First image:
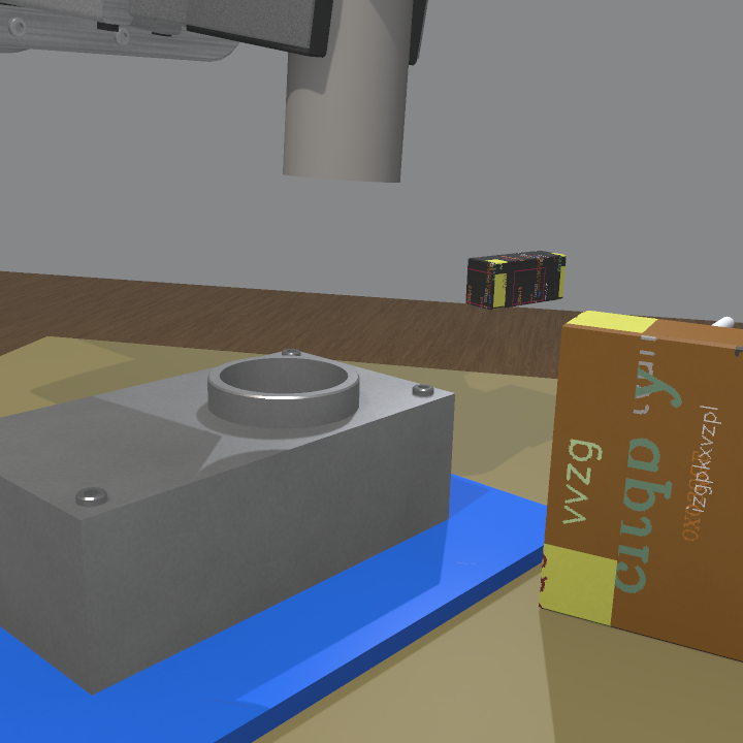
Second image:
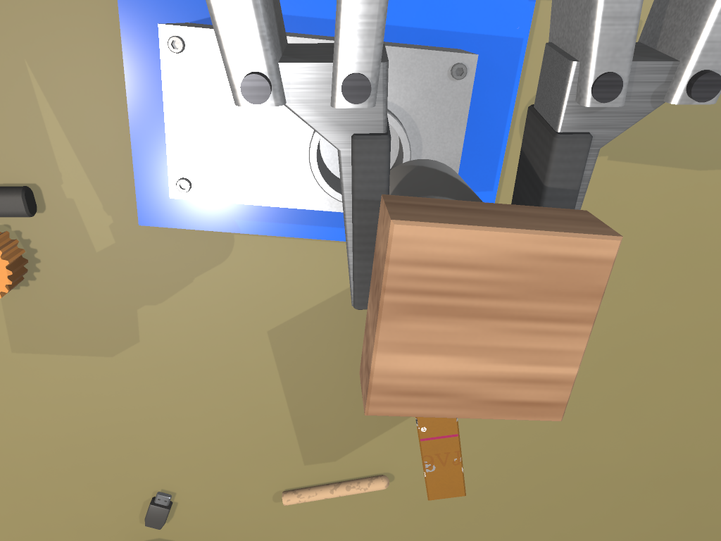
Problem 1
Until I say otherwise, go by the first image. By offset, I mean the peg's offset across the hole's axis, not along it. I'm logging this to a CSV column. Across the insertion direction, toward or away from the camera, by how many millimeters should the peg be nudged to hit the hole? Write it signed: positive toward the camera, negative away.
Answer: 9.5
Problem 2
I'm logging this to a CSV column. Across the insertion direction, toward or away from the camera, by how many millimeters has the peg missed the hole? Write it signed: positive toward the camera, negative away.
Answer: -9.5
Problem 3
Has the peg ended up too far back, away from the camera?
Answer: Yes
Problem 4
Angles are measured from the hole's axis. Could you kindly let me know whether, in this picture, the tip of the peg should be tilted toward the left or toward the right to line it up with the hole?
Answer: The tip should be tilted toward the right.
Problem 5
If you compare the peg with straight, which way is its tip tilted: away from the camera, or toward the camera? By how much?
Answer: Toward the camera, 3 degrees
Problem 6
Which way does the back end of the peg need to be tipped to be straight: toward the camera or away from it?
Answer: The back end needs to be tipped toward the camera.
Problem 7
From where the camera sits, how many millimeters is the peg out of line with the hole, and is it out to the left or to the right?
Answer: 12.5 mm, to the right
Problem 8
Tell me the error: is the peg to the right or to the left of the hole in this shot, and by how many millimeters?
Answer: To the right, 12.5 millimeters
